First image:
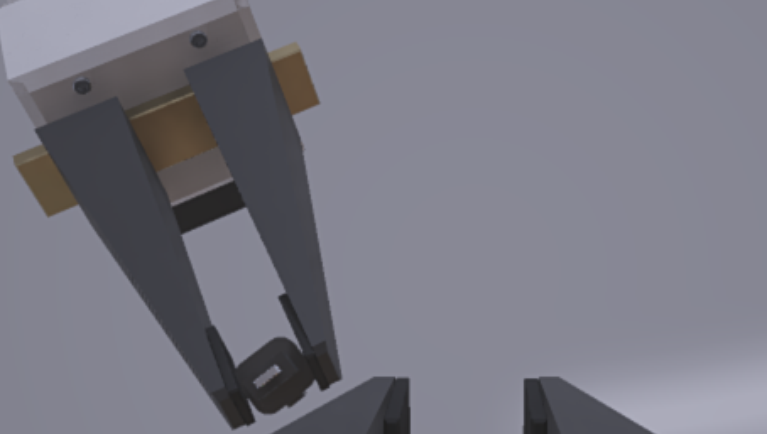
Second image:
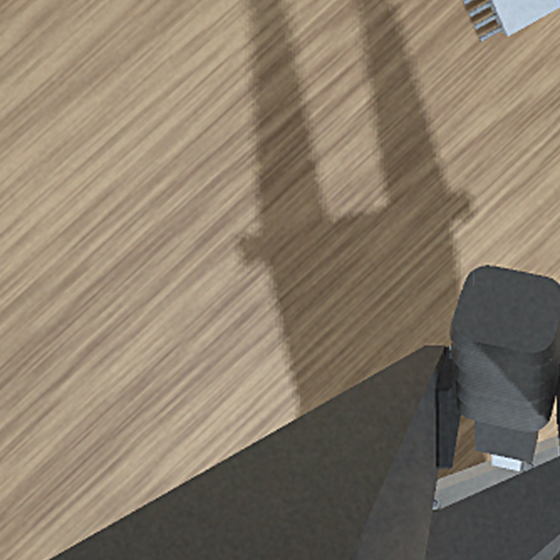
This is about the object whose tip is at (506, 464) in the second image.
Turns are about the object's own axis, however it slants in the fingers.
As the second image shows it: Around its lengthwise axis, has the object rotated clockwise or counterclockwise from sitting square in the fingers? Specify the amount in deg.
13 deg clockwise
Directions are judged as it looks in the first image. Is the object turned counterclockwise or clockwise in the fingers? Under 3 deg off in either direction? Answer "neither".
Counterclockwise
